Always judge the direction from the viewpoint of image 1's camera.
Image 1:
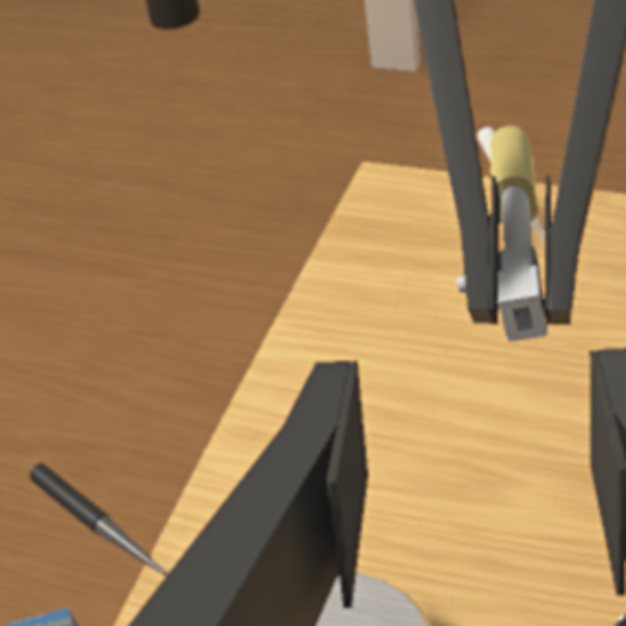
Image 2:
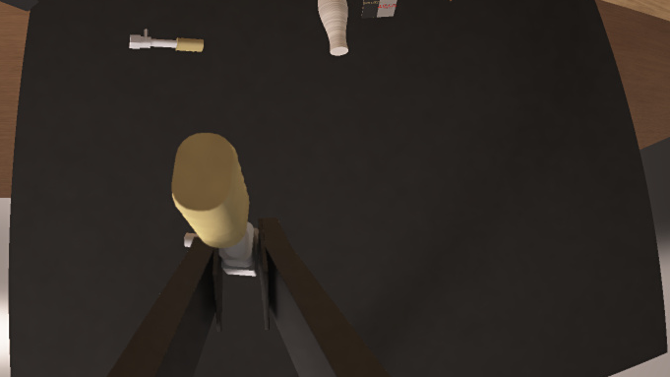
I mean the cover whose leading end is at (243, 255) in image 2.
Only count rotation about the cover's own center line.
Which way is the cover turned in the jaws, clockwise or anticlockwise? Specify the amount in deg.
Anticlockwise, 8°
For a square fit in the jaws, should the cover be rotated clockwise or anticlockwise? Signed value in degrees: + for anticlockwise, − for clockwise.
-8
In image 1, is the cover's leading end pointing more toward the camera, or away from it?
Toward
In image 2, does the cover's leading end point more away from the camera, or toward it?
Away
